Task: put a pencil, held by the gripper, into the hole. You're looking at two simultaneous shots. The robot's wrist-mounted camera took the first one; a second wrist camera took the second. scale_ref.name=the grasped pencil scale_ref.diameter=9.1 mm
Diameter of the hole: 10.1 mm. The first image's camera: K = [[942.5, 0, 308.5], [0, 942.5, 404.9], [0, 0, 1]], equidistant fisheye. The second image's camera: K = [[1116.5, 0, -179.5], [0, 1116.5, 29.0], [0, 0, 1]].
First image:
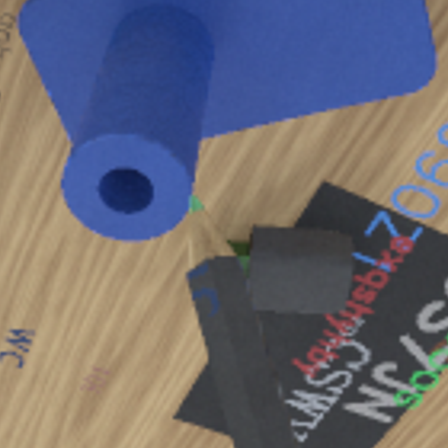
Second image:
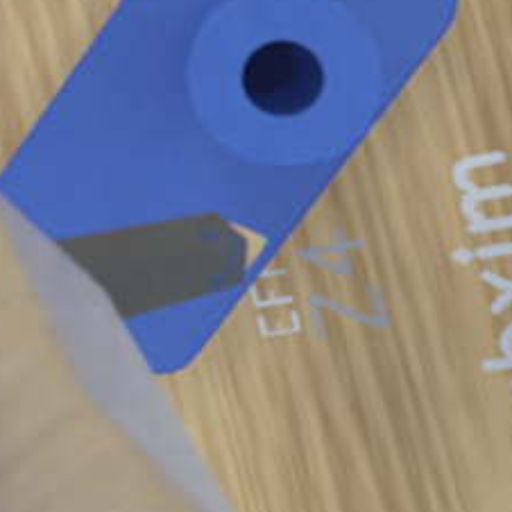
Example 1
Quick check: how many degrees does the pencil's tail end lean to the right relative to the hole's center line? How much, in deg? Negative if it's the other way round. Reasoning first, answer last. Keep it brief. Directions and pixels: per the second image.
Leading end at [262, 240]
30 mm back along its center line: [138, 270]
If it were straight, that would be at [282, 306]
The difference has a component of 143.9 px to the left
At about 11.3 px/mm, that's 143.9 / 11.3 = 12.7 mm
Its tail end leans asin(12.7 / 30) = 25° that way, so its leading end points to the right
So: -25

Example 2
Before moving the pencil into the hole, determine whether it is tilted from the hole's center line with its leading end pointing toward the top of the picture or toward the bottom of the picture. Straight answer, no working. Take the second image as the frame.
Down

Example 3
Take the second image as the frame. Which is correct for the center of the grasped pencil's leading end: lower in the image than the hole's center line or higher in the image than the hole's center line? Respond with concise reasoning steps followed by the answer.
Leading end at [262, 240], hole at [282, 78]
Gap along the axis ≈ 17.8 mm
Pushed straight in, it lands at [253, 214]
Its miss has a component of 136.6 px toward the bottom of the picture
Scale that way ≈ 7.62 px/mm
Offset = 136.6 / 7.62 = 17.9 mm
So: Lower

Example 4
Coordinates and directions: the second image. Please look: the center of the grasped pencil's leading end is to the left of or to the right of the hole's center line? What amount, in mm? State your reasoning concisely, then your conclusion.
Leading end at [262, 240], hole at [282, 78]
Gap along the axis ≈ 17.8 mm
Pushed straight in, it lands at [253, 214]
Its miss has a component of 27.7 px to the left
Scale that way ≈ 8.22 px/mm
Offset = 27.7 / 8.22 = 3.4 mm
So: Left, 3.4 mm

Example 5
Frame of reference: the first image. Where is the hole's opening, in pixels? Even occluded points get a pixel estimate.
[126, 191]

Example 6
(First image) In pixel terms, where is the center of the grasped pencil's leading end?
[193, 196]

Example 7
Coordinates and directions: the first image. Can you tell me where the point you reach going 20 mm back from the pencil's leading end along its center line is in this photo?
[225, 306]

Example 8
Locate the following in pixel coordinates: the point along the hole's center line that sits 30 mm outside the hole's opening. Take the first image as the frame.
[99, 305]

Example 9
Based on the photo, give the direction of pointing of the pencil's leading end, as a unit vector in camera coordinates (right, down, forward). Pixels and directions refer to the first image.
[-0.29, -0.89, 0.36]

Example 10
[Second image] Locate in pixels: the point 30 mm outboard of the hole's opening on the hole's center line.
[305, 95]

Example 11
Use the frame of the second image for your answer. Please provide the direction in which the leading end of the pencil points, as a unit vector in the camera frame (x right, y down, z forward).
[0.69, 0.04, 0.73]

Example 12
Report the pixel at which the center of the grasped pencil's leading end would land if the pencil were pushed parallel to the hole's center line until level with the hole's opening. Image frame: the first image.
[202, 135]

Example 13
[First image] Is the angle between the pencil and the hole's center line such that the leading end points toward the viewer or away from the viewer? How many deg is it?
Toward, 15°

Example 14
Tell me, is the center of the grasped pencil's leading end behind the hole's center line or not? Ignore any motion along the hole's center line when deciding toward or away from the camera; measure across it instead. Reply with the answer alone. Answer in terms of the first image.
No
